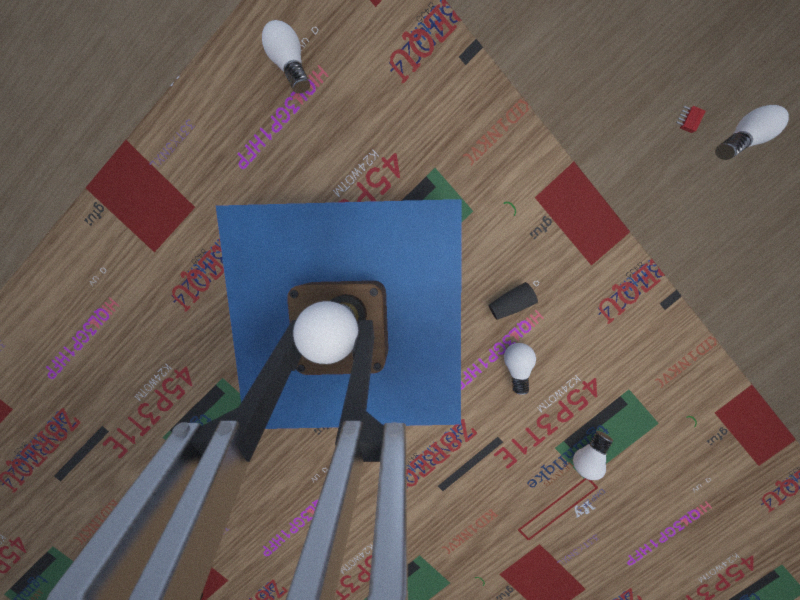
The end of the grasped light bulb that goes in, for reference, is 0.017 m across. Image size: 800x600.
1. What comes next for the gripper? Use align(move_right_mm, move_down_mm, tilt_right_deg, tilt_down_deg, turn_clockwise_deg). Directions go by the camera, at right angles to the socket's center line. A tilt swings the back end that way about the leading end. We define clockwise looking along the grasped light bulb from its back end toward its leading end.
align(-0.2, 1.0, -2, 0, 0)
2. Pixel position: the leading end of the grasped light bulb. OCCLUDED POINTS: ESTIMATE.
(341, 317)
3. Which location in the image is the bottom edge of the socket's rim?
(345, 329)
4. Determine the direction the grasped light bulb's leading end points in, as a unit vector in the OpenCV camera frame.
[-0.04, -0.16, 0.99]
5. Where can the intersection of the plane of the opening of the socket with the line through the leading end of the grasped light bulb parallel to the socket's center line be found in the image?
(344, 314)
